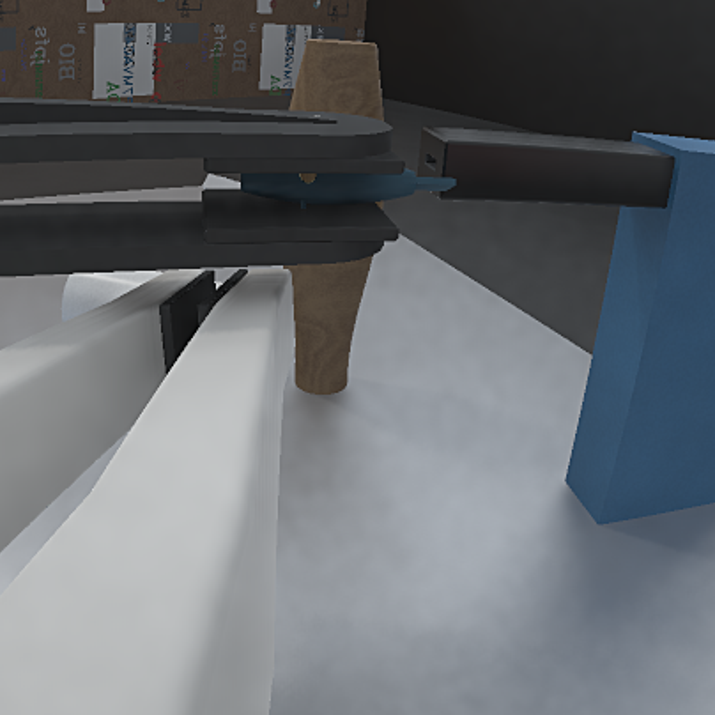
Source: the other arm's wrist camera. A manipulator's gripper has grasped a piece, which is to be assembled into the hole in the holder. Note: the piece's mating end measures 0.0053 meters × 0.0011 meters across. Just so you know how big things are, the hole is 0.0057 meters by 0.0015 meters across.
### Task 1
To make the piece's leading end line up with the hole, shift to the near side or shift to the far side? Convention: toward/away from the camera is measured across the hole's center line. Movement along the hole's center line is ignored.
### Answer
far side
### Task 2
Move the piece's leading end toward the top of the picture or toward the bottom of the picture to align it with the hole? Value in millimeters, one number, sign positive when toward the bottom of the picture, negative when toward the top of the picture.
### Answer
-4
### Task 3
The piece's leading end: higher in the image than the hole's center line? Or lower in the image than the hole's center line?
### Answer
lower
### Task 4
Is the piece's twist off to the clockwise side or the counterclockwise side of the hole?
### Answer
counterclockwise
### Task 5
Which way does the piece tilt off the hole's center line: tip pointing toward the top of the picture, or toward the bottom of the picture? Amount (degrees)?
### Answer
down, 1 degree
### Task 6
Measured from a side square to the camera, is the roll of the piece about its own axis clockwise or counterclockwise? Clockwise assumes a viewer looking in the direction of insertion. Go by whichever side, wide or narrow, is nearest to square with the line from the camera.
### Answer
counterclockwise
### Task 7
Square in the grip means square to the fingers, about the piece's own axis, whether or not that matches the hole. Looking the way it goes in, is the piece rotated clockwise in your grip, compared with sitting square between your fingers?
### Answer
No
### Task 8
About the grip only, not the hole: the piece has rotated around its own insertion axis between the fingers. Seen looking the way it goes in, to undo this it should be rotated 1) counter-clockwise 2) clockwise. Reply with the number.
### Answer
2
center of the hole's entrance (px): (430, 161)
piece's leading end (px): (450, 185)
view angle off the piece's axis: 71 degrees
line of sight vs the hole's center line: 72 degrees
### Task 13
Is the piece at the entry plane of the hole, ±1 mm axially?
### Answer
yes
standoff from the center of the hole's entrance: 0 mm
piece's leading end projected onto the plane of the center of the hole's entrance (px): (451, 185)
